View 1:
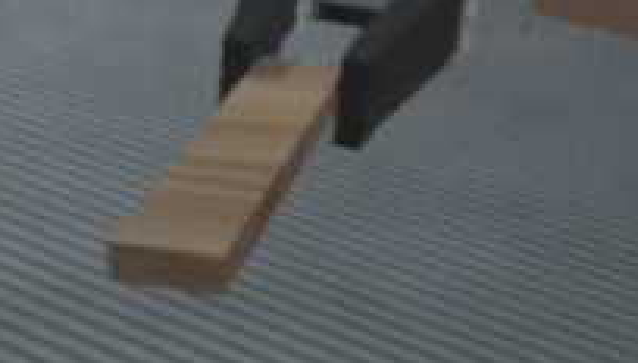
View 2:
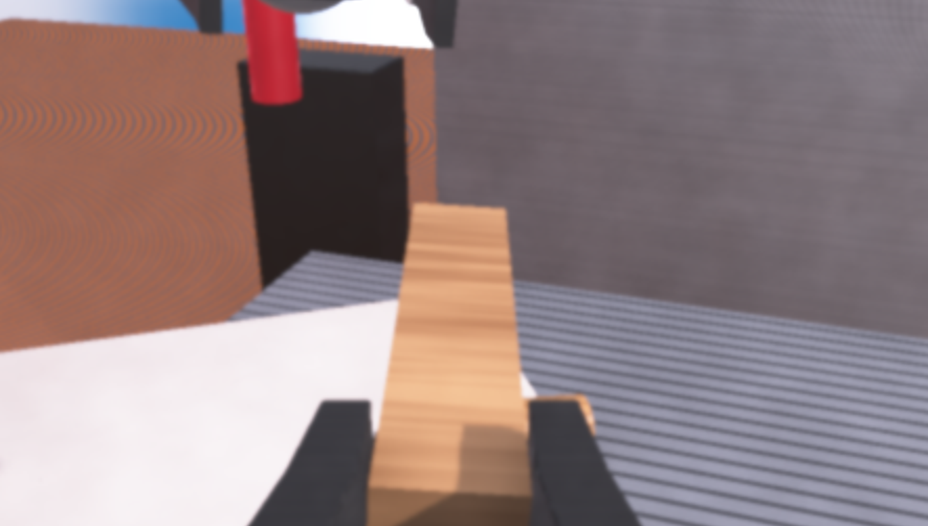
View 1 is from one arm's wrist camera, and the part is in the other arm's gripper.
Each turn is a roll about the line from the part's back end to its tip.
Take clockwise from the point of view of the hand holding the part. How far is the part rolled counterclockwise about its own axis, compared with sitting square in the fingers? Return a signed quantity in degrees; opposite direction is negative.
-4

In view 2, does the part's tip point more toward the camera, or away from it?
Away

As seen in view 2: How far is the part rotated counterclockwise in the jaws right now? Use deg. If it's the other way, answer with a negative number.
-4

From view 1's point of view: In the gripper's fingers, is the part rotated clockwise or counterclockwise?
Counterclockwise
